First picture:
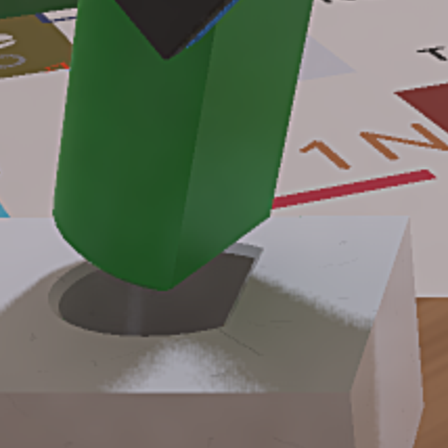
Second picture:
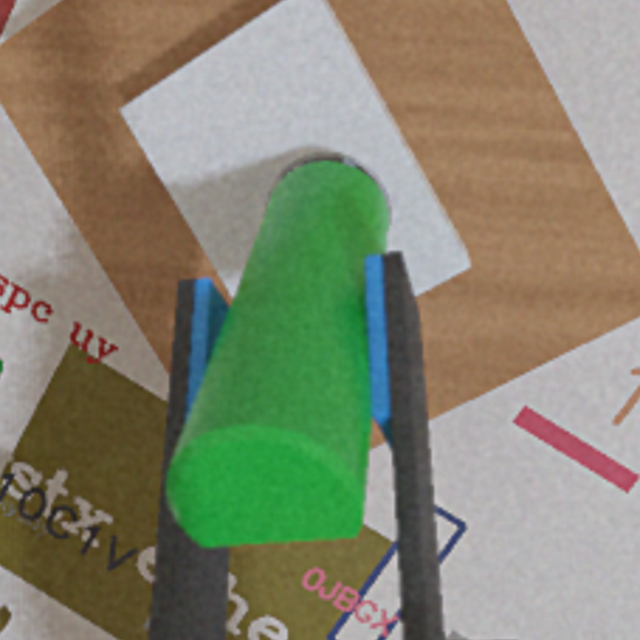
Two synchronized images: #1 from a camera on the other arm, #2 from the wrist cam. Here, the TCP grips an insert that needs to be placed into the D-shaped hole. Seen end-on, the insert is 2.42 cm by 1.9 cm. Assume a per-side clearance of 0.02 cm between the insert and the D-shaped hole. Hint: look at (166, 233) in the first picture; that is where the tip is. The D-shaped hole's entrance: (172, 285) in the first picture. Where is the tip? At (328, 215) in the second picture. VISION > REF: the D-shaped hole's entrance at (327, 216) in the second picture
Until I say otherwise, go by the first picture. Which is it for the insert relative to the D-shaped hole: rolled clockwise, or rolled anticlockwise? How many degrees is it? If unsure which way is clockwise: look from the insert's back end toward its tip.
clockwise, 21 degrees
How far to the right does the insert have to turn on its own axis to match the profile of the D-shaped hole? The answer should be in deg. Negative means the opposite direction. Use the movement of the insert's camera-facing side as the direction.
+21
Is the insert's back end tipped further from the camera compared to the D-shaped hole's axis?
no
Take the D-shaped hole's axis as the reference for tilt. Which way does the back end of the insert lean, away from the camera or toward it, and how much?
Toward the camera, 14 degrees.
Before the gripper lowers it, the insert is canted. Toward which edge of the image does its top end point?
Right
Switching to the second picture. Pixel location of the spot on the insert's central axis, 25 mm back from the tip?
(314, 278)
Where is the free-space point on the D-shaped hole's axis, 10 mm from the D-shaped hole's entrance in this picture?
(321, 222)
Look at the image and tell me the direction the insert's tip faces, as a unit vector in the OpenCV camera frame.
[0.13, -0.53, 0.84]
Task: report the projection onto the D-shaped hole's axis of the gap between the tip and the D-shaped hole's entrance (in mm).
5.5 mm
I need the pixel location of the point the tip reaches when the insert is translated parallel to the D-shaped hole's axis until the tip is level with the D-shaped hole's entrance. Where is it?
(332, 212)
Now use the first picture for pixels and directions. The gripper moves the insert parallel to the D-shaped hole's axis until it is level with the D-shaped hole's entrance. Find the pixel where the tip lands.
(172, 281)
